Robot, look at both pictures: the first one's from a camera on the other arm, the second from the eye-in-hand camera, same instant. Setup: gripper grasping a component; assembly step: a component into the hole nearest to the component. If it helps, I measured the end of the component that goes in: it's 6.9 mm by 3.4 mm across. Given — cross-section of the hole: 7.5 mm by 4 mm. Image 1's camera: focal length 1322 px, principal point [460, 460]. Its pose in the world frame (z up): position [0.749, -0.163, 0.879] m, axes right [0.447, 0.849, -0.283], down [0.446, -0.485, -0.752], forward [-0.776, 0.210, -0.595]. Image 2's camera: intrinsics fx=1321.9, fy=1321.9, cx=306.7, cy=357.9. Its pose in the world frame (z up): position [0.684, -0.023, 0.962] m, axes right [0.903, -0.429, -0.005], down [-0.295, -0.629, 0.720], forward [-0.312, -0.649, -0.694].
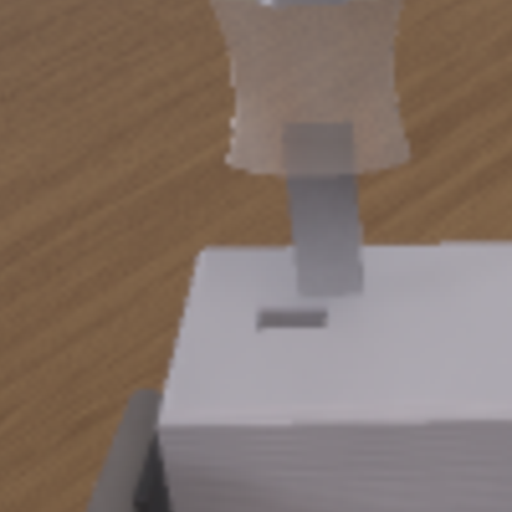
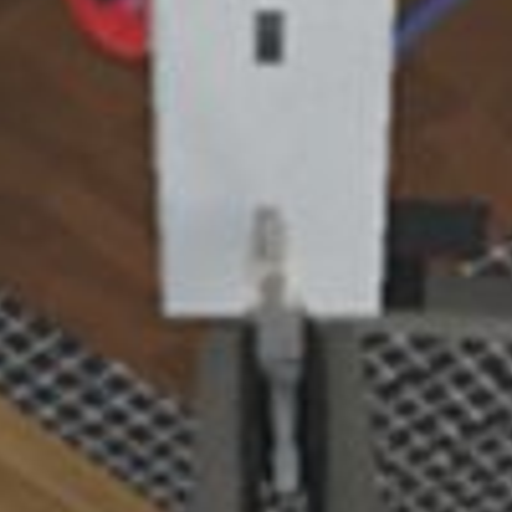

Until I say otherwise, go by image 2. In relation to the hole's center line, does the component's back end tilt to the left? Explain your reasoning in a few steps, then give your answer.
Tip at [268, 228]
50 mm back along its center line: [281, 408]
If it were straight, that would be at [269, 407]
The difference has a component of 12.3 px to the right
At about 8.67 px/mm, that's 12.3 / 8.67 = 1.4 mm
Its back end leans asin(1.4 / 50) = 2° that way, so its tip points to the left
=> No
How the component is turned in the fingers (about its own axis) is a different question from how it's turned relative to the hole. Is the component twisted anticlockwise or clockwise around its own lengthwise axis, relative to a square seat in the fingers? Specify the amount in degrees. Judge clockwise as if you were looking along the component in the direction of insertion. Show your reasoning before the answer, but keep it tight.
Across its tip, its midline runs from [256, 228] to [279, 227]
Square in the fingers, that would run from [256, 228] to [279, 227]
So it's rolled about 0°
=> 0°
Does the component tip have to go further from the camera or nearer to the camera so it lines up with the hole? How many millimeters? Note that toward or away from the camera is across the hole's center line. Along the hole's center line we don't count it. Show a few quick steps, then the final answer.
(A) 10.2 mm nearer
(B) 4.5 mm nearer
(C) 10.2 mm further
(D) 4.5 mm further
Image 2: tip at [268, 228], hole at [268, 245]
Image 1: tip at [331, 287], hole at [291, 316]
Let g be the gap along the axis, d the offset away from image 2's camera, and s the offset to the right in image 2
s ≈ 0.0 mm
In image 2 it looks -2.6 mm out along the axis: 0.42 g + 0.91 d = -2.6
In image 1 it looks 2.7 mm out along the axis: 0.84 g + 0.07 d - 0.54 s = 2.7
Solving: g = 3.6 mm, d = -4.5 mm
=> D
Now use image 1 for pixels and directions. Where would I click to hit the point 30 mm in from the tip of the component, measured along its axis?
[308, 19]
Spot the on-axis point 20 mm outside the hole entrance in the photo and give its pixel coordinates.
[274, 149]
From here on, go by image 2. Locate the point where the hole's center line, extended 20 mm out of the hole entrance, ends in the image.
[268, 307]
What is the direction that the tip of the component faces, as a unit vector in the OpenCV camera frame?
[-0.06, -0.50, 0.86]
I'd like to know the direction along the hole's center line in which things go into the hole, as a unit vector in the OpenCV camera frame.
[-0.03, -0.50, 0.87]
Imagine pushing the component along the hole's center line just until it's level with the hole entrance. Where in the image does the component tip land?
[268, 218]
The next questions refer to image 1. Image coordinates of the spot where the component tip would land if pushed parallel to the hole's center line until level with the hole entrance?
[333, 315]
